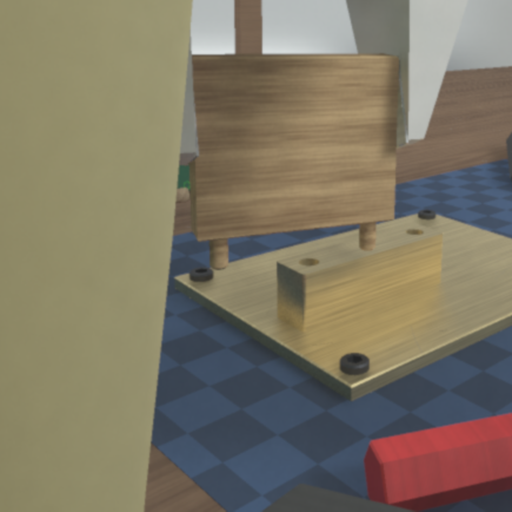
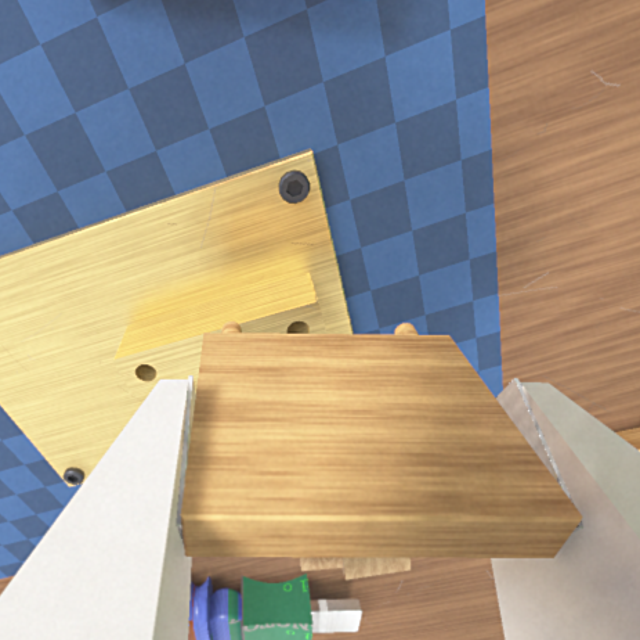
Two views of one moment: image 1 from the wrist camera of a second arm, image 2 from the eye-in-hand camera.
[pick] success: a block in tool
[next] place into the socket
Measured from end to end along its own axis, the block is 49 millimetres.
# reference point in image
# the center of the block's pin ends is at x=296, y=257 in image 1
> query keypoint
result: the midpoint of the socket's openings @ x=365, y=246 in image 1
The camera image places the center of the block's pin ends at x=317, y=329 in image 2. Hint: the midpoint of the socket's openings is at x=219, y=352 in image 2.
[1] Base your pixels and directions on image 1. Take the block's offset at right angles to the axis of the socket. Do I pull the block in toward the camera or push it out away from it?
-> Push it out away from the camera, 15 mm.
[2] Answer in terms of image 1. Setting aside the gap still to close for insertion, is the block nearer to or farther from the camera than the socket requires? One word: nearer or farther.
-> nearer
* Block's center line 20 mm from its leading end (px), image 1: x=296, y=177
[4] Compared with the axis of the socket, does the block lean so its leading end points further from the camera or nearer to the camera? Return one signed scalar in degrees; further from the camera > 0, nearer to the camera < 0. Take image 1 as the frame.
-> 0
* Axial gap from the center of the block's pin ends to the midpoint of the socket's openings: 2 mm
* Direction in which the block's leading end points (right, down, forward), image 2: [0.00, -0.55, 0.83]
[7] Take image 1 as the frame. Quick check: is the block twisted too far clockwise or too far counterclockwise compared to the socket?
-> clockwise
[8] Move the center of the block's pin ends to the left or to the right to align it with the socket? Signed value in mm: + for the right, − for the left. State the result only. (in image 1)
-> 17
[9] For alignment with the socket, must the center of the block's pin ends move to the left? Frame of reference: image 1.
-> No
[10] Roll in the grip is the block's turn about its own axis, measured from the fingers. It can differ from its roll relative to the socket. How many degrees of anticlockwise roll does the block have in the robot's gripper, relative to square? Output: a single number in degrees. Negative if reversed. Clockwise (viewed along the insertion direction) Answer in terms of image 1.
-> 0
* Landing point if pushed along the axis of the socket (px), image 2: x=316, y=323
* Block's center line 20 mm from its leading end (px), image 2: x=334, y=389
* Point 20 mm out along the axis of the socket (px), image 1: x=366, y=172
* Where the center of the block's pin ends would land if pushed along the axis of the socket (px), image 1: x=296, y=266
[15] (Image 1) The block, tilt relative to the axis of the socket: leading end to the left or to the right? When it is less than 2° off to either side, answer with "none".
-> none
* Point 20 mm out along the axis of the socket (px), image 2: x=215, y=412
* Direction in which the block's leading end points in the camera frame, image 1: [-0.03, 0.97, 0.23]
